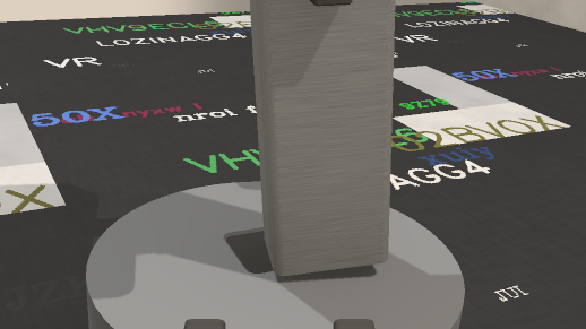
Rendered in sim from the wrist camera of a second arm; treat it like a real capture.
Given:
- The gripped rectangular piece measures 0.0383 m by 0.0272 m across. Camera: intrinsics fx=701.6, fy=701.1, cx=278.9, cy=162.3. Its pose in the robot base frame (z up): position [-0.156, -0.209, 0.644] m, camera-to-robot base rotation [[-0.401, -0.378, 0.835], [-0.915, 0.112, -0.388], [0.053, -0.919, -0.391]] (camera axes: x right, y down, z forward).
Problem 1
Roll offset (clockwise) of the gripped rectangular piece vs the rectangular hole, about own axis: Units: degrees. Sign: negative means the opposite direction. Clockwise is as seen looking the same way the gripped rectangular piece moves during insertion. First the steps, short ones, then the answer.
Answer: Across its tip, its midline runs from [268, 254] to [378, 240]
Matched to the rectangular hole, that would run from [272, 262] to [373, 233]
So it's rolled about 14° clockwise
Final answer: 14

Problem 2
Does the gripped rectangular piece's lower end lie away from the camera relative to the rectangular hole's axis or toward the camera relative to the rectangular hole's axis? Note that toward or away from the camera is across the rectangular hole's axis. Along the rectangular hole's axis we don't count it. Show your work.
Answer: Tip at [324, 247], rectangular hole at [287, 244]
Gap along the axis ≈ 5.0 mm
Pushed straight in, it lands at [323, 260]
Its miss has a component of 12.7 px toward the camera
Scale that way ≈ 1.45 px/mm
Offset = 12.7 / 1.45 = 8.8 mm
Final answer: Toward

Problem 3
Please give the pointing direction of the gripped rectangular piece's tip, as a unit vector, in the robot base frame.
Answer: [0.00, -0.10, -0.99]

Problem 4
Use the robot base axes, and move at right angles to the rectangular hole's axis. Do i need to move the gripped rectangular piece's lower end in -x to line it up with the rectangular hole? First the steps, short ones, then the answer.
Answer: Move right ≈ -12.8 mm, along [-0.47, -0.88, 0.00]
Move away from the camera ≈ 8.8 mm, along [0.88, -0.47, 0.00]
x: -12.8 × -0.47 + 8.8 × 0.88 = 13.8 mm
Final answer: No

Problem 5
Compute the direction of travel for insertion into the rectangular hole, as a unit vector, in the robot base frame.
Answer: [0.00, 0.00, -1.00]

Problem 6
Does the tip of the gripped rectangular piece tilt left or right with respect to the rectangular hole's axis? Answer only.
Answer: Right

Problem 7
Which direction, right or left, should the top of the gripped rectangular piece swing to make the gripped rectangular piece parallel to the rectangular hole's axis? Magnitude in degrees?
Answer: Right, 5°

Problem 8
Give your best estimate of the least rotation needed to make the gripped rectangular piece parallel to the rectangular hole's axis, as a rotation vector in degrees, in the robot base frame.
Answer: [6, 0, 0]

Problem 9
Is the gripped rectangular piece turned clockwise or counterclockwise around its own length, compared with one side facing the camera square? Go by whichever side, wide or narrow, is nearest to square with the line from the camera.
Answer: Counterclockwise

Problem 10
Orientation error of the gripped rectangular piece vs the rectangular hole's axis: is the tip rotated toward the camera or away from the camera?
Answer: Away

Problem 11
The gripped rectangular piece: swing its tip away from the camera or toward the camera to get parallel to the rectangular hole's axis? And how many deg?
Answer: Toward, 3°
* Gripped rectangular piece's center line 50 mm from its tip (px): [321, 110]
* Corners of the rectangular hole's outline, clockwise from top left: [223, 234], [318, 219], [353, 254], [251, 273]
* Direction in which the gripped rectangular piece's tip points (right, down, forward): [0.04, 0.90, 0.43]
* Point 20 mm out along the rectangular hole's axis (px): [290, 193]
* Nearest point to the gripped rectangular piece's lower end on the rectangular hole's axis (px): [288, 232]
